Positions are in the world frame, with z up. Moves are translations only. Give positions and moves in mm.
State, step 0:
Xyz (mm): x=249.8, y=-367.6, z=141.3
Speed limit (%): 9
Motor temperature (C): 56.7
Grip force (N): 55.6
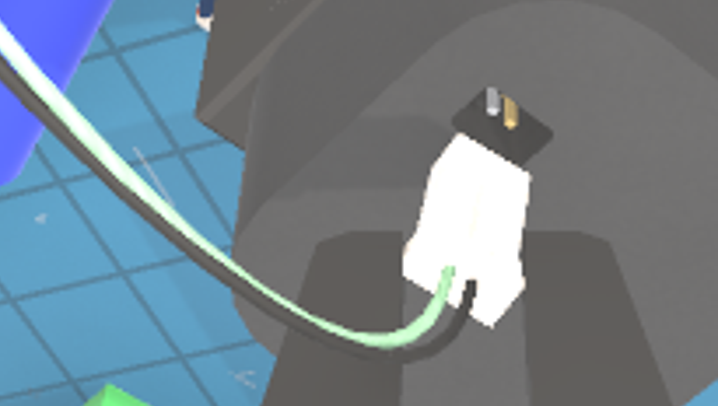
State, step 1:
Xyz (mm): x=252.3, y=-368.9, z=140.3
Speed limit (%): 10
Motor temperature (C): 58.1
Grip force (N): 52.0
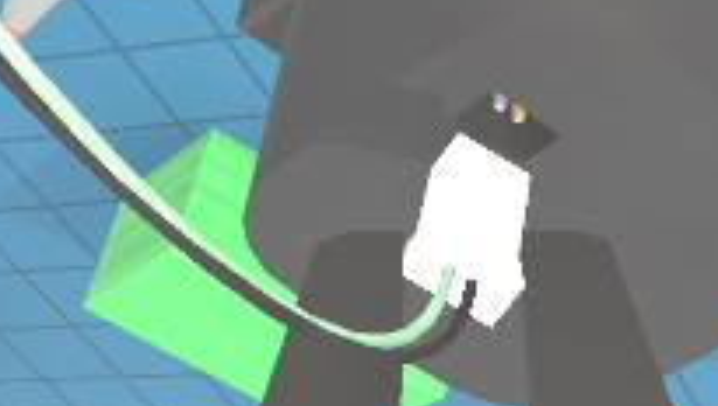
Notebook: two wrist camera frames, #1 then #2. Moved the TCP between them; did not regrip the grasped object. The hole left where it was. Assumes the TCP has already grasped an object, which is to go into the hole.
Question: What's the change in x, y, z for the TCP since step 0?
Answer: x=2.5, y=-1.3, z=-1.0
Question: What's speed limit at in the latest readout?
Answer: 10%
